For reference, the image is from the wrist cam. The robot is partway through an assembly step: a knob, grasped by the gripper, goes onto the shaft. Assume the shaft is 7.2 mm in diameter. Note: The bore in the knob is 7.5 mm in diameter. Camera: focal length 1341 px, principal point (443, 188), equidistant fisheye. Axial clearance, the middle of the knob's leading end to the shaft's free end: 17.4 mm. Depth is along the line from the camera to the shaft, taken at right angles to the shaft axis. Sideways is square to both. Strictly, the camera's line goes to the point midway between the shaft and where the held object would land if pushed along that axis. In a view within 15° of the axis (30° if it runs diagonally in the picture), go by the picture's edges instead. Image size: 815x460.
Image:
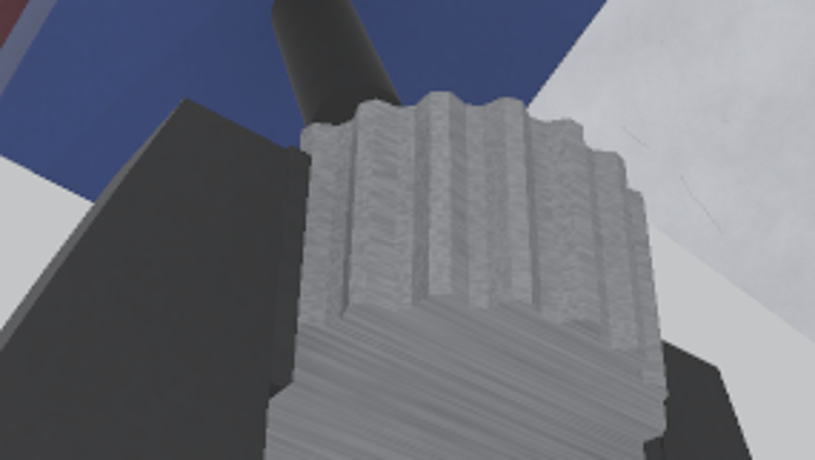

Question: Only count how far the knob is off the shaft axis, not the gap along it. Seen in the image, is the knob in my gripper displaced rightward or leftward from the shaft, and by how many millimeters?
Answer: Rightward, 2.5 mm

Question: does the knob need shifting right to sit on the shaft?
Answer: no

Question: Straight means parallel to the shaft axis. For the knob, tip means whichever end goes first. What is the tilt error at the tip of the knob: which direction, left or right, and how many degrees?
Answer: Right, 19°

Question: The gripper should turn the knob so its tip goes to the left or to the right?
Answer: So the tip goes to the left.

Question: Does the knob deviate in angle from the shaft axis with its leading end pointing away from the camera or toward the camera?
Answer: toward

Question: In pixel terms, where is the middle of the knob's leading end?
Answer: (446, 233)

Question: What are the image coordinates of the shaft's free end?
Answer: (359, 131)

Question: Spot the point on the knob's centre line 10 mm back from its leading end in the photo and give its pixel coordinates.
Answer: (446, 371)

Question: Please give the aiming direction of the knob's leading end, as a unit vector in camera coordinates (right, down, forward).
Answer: [0.00, -0.75, 0.66]

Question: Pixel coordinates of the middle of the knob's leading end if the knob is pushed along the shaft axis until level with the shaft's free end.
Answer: (391, 117)
